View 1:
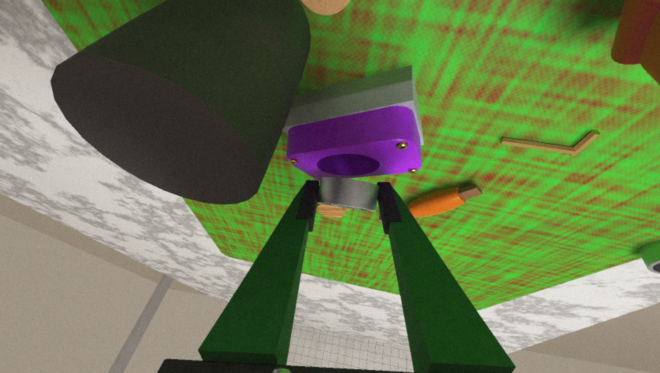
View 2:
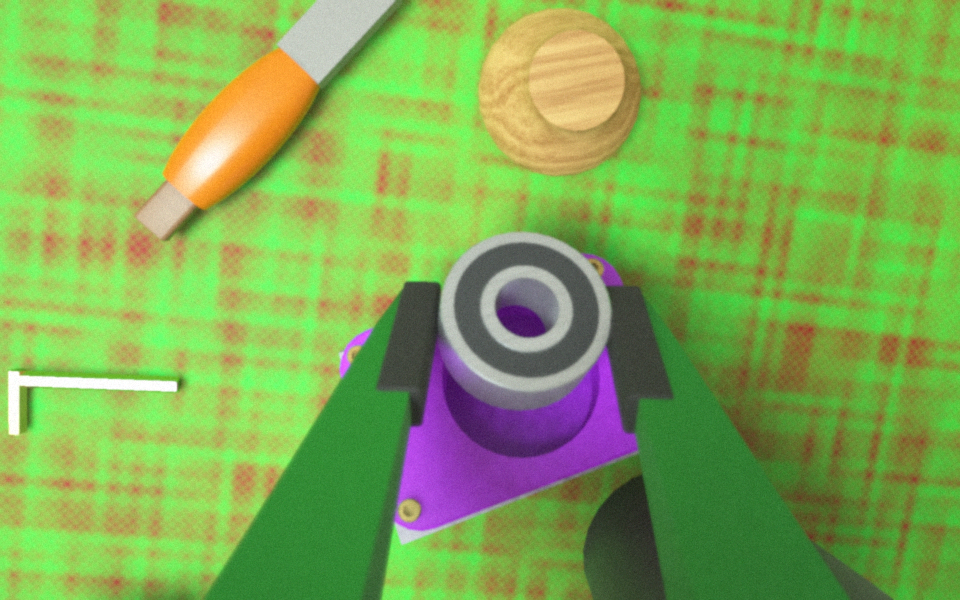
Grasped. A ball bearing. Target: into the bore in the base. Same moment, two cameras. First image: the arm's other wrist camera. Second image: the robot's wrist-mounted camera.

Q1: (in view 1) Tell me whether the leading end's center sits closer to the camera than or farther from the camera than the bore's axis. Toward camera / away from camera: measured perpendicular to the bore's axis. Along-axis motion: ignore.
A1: farther
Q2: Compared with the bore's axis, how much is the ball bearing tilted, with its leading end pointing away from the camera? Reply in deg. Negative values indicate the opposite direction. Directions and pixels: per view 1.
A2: -9
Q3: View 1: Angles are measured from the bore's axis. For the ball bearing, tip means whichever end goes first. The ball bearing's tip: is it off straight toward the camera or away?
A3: Toward, by 9°.
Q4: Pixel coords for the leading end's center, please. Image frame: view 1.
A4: (349, 182)
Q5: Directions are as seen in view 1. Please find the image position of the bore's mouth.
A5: (348, 166)
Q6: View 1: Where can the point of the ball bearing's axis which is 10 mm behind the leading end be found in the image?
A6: (347, 199)
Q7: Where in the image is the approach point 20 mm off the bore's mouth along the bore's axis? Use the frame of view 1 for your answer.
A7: (347, 200)
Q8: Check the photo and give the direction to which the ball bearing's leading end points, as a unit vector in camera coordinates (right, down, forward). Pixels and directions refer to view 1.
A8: [0.15, -0.98, 0.10]
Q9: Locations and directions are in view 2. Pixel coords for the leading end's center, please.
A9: (516, 332)
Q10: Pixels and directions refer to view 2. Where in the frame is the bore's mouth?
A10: (520, 377)
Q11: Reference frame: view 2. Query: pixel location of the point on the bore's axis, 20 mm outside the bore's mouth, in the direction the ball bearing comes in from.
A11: (523, 363)
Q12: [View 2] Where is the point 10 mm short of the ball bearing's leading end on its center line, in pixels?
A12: (523, 315)
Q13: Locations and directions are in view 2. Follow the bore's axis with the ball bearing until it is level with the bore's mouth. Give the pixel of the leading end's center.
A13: (515, 339)
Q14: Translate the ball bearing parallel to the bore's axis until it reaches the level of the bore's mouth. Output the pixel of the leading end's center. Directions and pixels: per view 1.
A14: (349, 171)
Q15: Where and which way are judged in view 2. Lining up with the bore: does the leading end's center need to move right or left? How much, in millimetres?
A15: right, 1 mm
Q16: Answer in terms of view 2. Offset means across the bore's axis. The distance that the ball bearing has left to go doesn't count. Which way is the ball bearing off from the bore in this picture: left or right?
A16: left
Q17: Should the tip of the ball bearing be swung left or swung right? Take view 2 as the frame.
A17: It should be swung right.
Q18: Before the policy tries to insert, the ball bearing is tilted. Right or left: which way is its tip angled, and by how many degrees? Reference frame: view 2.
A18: Left, 7 degrees
